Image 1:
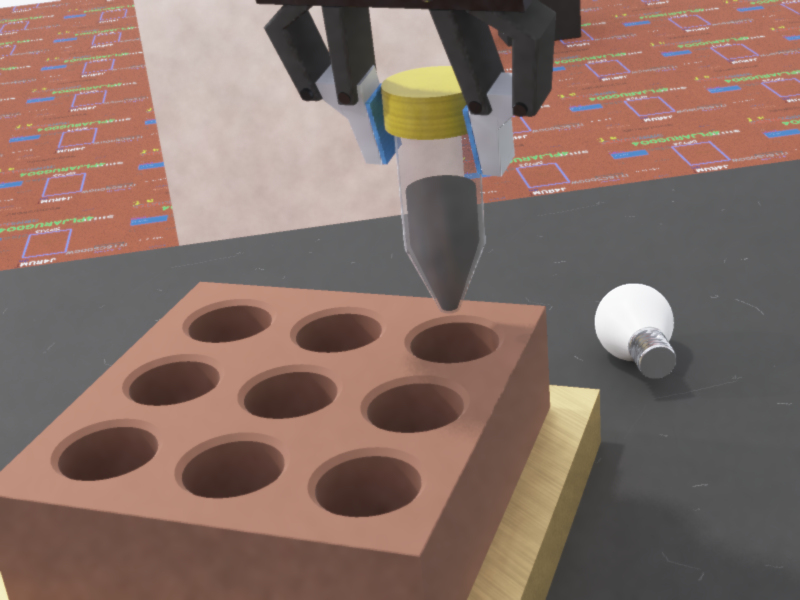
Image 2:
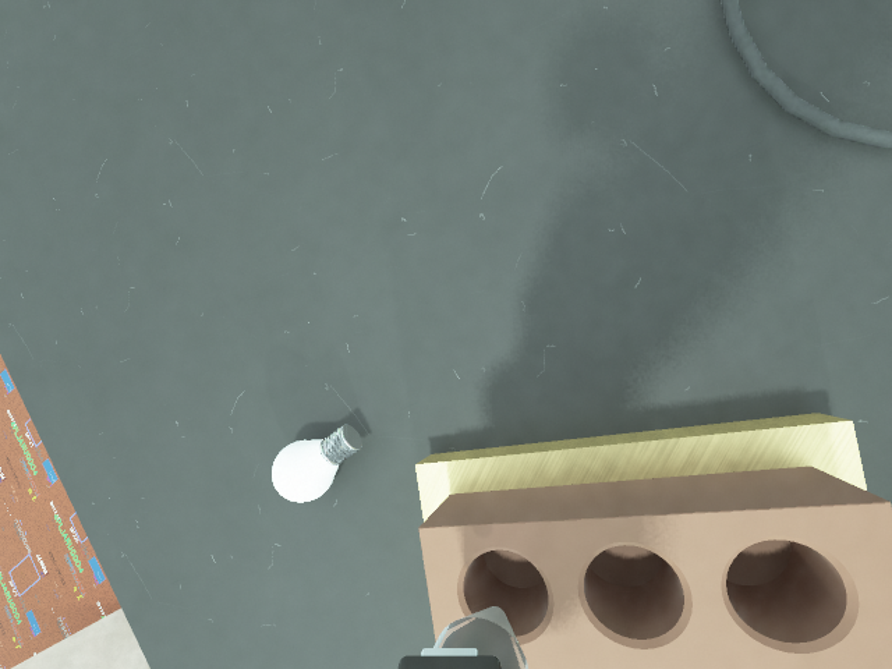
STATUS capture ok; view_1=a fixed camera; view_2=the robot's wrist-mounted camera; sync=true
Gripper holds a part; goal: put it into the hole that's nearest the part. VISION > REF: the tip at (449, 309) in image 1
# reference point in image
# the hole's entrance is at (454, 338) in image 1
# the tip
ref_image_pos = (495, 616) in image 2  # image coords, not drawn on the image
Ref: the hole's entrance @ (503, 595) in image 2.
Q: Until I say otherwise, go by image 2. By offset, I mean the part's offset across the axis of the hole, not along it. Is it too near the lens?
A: No

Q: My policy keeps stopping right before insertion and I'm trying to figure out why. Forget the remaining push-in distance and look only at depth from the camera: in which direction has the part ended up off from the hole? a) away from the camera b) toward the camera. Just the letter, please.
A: a
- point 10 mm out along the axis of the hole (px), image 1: (452, 313)
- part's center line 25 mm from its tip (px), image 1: (445, 245)
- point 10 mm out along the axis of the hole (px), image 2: (499, 611)
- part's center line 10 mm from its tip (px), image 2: (490, 634)
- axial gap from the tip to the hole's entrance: 11.3 mm
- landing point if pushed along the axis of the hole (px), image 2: (501, 599)
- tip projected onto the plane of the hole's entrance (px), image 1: (452, 336)
